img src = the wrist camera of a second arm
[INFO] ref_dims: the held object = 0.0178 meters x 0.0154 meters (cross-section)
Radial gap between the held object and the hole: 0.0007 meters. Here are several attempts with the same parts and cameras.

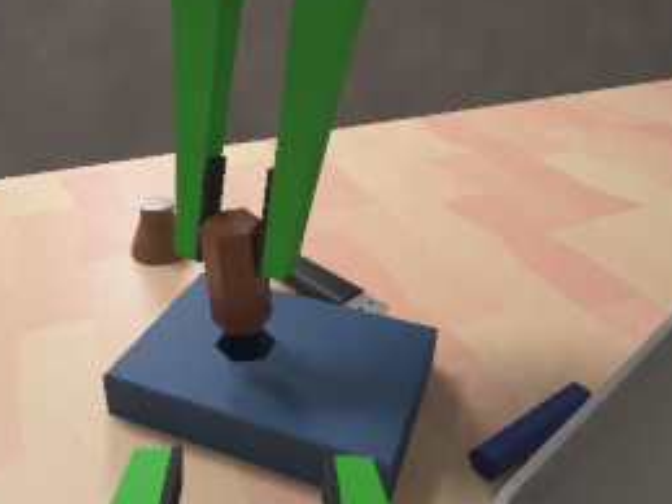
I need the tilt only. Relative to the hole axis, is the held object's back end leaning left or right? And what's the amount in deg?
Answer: 4 degrees left
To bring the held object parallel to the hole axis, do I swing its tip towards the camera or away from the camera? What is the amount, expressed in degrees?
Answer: 4 degrees towards
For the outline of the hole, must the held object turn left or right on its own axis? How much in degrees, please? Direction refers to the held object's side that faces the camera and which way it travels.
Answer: 1 degree right
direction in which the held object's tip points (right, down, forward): [0.08, 0.85, 0.52]

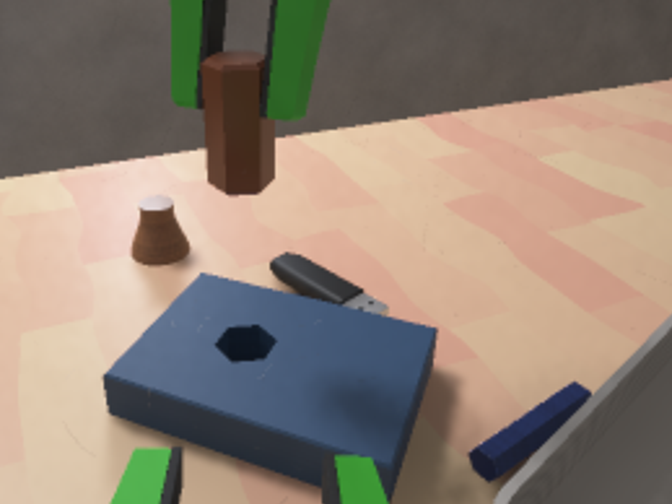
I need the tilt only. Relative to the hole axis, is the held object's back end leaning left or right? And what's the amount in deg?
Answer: 0 degrees
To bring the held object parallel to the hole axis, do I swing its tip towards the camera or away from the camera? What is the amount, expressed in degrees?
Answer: 0 degrees
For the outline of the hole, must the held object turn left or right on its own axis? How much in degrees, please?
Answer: 0 degrees
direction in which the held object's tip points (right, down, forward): [0.01, 0.89, 0.46]

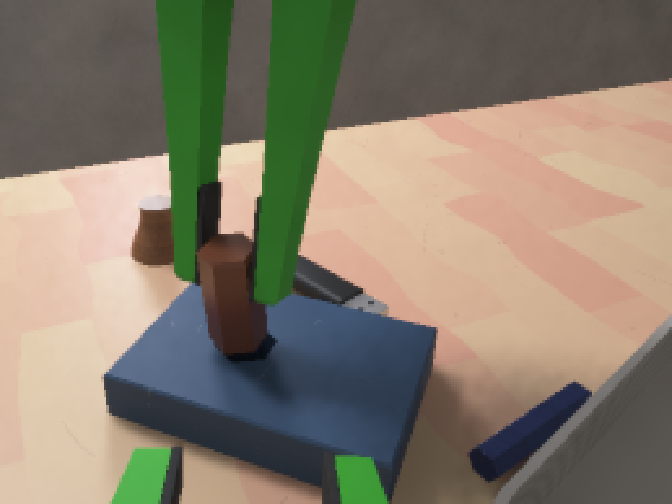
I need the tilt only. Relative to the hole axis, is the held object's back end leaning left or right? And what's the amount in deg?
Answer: 3 degrees left
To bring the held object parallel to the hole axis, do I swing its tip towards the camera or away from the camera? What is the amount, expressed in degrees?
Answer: 6 degrees towards
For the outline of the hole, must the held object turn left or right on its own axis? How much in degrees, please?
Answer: 3 degrees right
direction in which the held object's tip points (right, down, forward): [0.07, 0.83, 0.56]

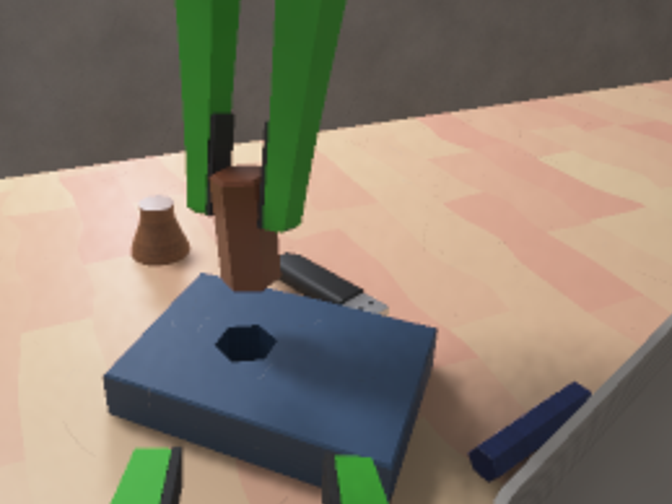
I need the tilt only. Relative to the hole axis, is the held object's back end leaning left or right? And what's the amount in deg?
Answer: 4 degrees left
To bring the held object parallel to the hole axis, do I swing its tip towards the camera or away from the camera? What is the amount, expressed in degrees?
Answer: 5 degrees away
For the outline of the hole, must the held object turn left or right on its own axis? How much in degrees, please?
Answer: 10 degrees right
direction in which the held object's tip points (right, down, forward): [0.08, 0.92, 0.39]

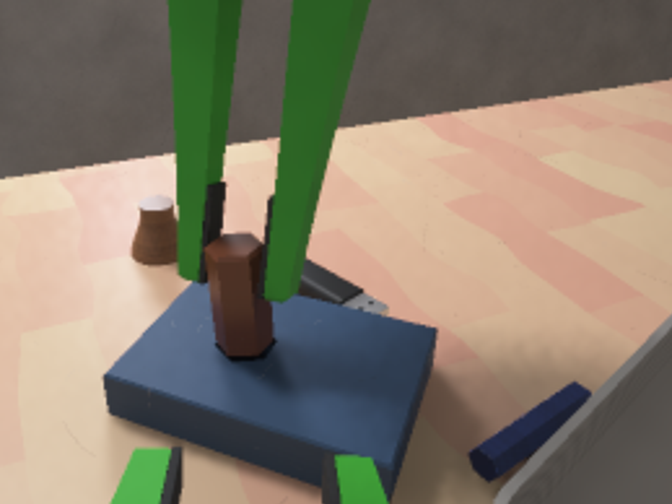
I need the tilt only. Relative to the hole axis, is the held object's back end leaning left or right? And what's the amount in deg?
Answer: 4 degrees left
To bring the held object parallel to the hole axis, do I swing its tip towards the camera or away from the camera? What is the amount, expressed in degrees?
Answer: 1 degree away
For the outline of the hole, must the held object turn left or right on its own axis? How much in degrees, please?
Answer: 9 degrees right
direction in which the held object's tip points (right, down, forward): [0.08, 0.89, 0.44]

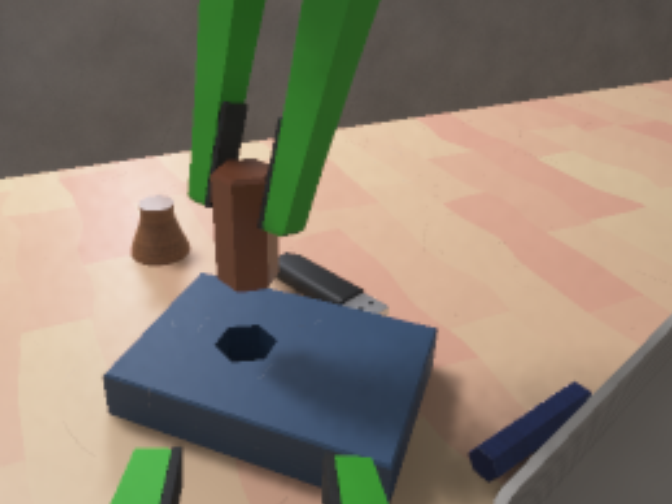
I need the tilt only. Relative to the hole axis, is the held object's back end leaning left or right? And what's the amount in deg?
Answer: 1 degree left
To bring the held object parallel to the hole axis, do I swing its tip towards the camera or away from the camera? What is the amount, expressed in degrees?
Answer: 0 degrees
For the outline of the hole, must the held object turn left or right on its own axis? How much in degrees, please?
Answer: 3 degrees left
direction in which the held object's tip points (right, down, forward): [0.03, 0.89, 0.46]

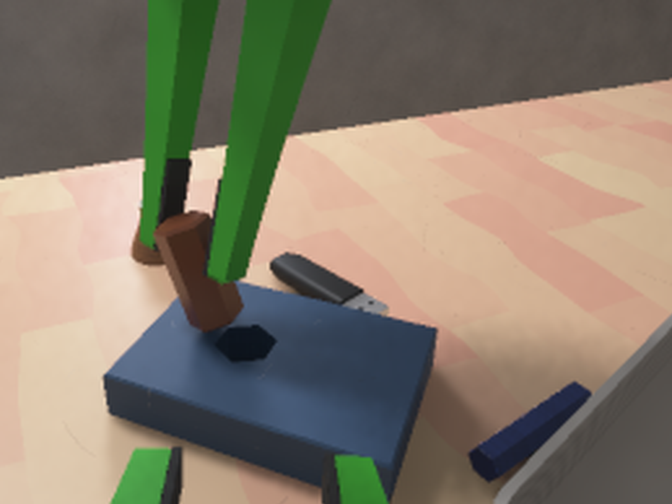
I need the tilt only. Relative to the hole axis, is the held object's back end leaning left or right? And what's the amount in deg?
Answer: 17 degrees left
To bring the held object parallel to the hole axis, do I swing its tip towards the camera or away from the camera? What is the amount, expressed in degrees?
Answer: 10 degrees away
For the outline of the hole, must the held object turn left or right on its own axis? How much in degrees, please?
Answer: 0 degrees
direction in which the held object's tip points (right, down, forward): [0.32, 0.90, 0.30]

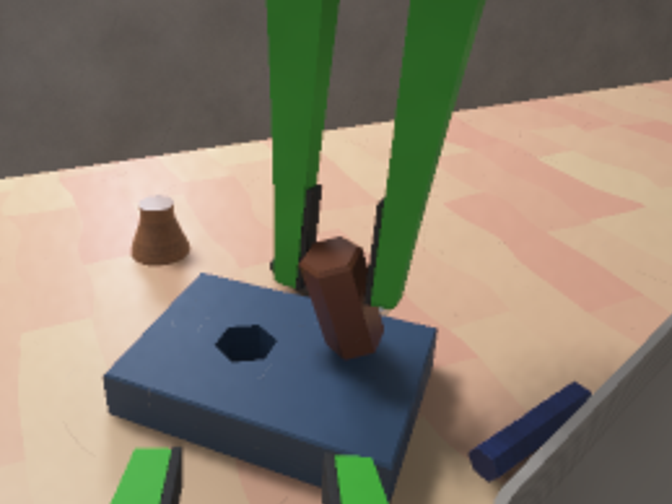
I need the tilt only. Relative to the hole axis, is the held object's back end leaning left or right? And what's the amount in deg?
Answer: 16 degrees left
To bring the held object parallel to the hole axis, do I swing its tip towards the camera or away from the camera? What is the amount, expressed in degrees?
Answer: 7 degrees towards
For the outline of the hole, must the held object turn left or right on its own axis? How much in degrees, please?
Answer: 5 degrees right
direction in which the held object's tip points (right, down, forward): [0.29, 0.80, 0.53]
